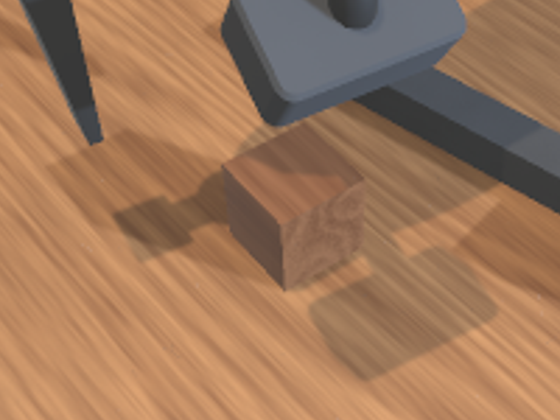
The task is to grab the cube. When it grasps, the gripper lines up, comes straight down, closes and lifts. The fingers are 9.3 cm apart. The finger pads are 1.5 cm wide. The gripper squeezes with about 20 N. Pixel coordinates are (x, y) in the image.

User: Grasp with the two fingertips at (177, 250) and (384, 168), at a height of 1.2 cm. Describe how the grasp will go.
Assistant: It's held firmly, and lifts cleanly.
